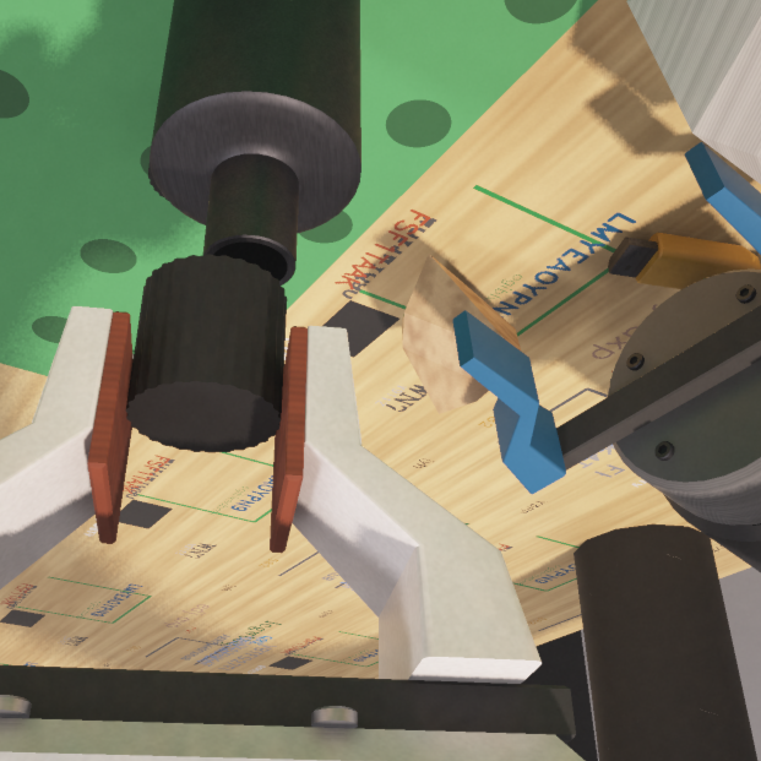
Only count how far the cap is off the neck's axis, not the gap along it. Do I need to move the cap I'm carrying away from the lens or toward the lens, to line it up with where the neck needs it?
I need to move it away from the lens.

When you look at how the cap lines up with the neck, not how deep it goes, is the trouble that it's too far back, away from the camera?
No

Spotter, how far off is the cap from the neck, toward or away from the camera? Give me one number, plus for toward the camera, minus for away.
+1.2 mm

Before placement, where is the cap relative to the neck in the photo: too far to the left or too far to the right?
It's too far to the left.

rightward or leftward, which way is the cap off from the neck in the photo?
leftward
